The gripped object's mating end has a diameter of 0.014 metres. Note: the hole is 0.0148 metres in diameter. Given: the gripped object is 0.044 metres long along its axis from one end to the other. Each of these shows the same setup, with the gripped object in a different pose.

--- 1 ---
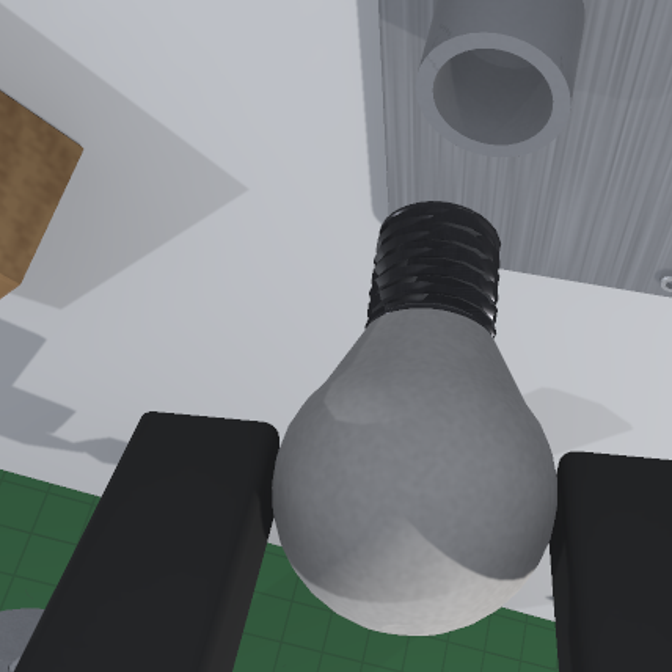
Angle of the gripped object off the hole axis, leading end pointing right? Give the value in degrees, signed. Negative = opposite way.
-6

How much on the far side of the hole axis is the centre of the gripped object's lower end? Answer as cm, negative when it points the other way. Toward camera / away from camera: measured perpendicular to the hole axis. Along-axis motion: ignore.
0.0

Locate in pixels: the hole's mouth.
[492, 99]

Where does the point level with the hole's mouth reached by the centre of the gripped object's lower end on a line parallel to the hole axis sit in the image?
[472, 97]

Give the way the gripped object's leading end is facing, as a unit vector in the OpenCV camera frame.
[0.06, -0.90, 0.43]

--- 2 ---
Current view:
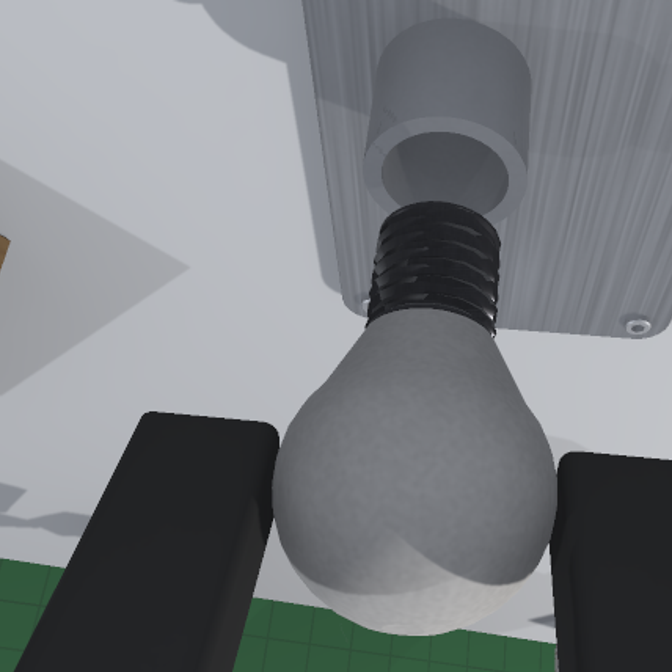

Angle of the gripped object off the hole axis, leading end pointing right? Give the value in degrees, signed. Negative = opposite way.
0

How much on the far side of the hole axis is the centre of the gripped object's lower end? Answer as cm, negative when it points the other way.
0.0

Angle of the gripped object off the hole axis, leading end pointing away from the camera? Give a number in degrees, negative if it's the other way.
0

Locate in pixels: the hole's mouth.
[445, 179]

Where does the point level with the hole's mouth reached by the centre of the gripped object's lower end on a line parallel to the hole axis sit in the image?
[445, 179]

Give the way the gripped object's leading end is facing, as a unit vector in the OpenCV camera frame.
[0.06, -0.90, 0.43]

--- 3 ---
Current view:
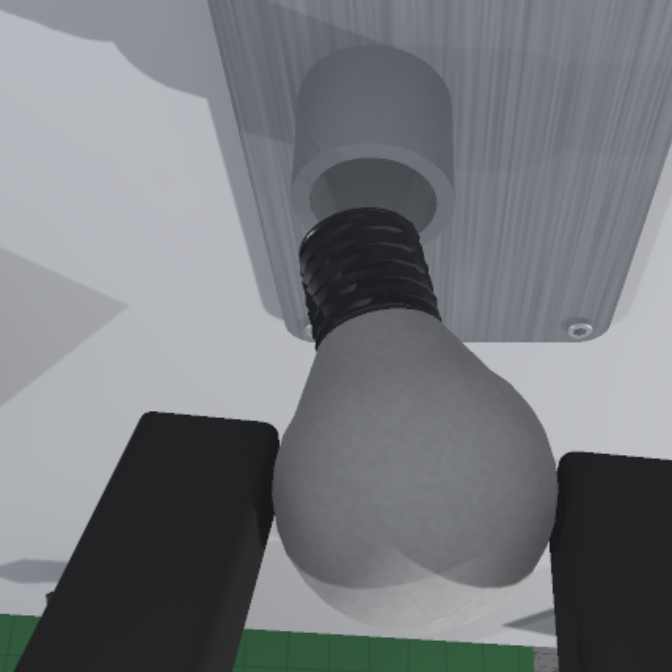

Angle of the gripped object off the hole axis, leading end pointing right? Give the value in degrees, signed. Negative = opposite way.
-12

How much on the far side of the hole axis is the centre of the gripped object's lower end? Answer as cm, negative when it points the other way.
-0.1

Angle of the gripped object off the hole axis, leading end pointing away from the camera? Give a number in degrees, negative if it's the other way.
+2

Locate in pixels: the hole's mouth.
[373, 203]

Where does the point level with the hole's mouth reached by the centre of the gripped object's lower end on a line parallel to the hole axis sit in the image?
[359, 196]

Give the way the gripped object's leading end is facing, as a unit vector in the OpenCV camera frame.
[-0.23, -0.87, 0.44]
